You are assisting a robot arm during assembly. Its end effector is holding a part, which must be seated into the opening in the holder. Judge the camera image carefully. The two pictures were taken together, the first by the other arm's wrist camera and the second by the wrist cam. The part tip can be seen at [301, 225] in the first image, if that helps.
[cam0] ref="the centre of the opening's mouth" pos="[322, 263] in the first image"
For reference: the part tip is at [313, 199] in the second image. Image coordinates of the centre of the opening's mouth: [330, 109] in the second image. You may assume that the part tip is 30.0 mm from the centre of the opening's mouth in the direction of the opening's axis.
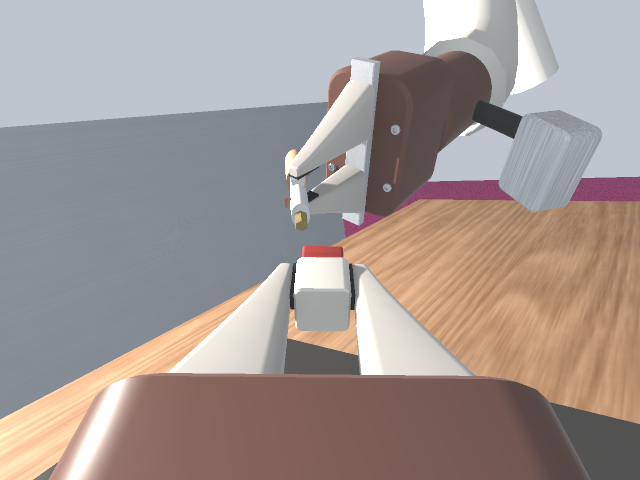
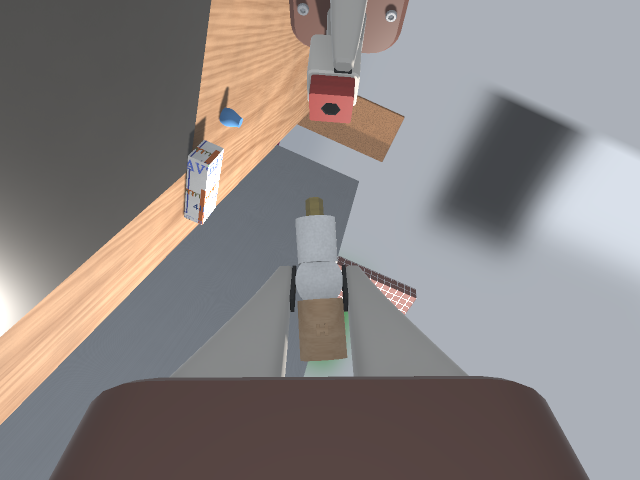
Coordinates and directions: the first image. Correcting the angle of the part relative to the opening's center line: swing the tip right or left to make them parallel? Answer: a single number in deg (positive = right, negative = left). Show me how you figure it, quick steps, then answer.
Tip at [301, 225]
30 mm back along its center line: [297, 185]
If it were straight, that would be at [304, 193]
The difference has a component of 7.3 px left
At about 2.07 px/mm, that's 7.3 / 2.07 = 3.5 mm
Its back end leans asin(3.5 / 30) = 7° that way, so its tip points right
Answer: -7
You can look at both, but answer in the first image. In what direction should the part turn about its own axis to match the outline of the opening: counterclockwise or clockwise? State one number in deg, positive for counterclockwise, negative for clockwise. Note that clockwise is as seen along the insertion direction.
0
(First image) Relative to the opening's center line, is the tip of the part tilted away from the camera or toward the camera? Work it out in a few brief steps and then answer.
Tip at [301, 225]
30 mm back along its center line: [297, 185]
If it were straight, that would be at [304, 193]
The difference has a component of 7.9 px toward the camera
At about 1.87 px/mm, that's 7.9 / 1.87 = 4.2 mm
Its back end leans asin(4.2 / 30) = 8° that way, so its tip points away from the camera
Answer: away
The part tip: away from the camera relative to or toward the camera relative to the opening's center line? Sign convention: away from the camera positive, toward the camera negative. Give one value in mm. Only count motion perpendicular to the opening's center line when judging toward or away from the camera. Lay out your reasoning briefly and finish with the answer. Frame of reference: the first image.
The first image: tip at [301, 225], opening at [322, 263]
The second image: tip at [313, 199], opening at [330, 109]
Let g be the gap along the axis, d the offset away from the first image's camera, and s the offset to the right in the first image
s ≈ -8.8 mm
In the first image it looks 15.7 mm out along the axis: 0.61 g - 0.79 d - 0.04 s = 15.7
In the second image it looks 29.1 mm out along the axis: 0.78 g + 0.05 d - 0.62 s = 29.1
Solving: g = 30.1 mm, d = 3.8 mm
Answer: 3.8
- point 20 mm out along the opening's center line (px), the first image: [323, 232]
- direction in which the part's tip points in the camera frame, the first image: [0.10, 0.68, -0.72]
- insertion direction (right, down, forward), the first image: [-0.01, 0.57, -0.82]
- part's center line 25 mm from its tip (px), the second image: [318, 272]
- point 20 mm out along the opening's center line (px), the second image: [326, 160]
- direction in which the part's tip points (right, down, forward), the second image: [-0.06, -0.98, 0.21]
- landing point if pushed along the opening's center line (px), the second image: [321, 124]
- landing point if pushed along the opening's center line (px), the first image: [297, 270]
